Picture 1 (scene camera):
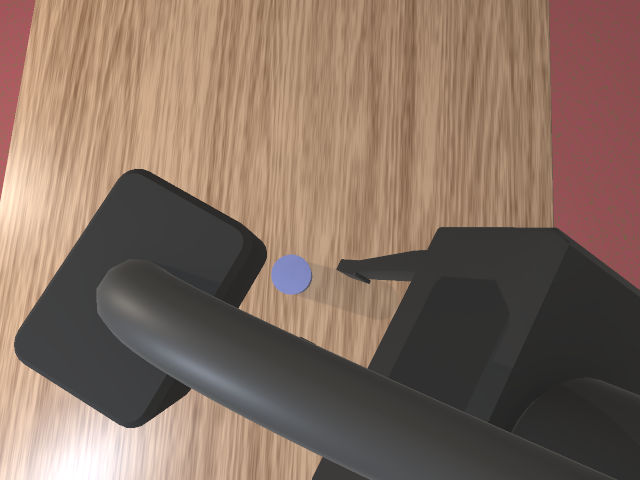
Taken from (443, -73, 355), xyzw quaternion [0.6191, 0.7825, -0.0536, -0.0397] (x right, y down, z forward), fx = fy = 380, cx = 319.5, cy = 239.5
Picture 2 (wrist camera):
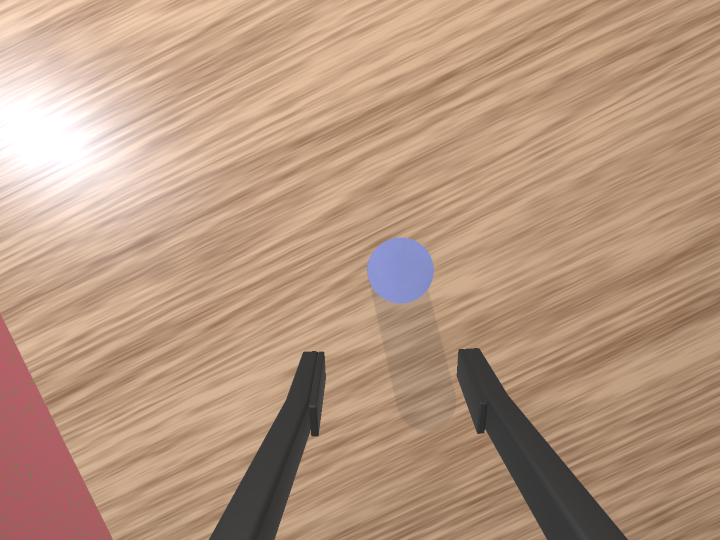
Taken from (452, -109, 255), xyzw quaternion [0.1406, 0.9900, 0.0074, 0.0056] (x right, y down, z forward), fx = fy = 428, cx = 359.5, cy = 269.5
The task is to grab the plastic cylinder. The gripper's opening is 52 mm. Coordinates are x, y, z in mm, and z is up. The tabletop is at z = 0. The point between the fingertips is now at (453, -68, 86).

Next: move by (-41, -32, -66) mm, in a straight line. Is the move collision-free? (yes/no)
no

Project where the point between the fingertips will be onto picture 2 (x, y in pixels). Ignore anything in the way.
(439, 258)

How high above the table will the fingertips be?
20 mm

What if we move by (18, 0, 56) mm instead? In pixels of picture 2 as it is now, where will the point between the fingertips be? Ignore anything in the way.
(339, 431)

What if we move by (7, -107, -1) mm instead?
(298, 107)

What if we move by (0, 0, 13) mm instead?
(393, 371)

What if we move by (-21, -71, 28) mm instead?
(399, 157)

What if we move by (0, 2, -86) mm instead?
(382, 332)

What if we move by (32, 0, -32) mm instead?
(321, 366)

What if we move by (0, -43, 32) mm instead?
(359, 256)

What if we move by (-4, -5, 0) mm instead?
(398, 347)
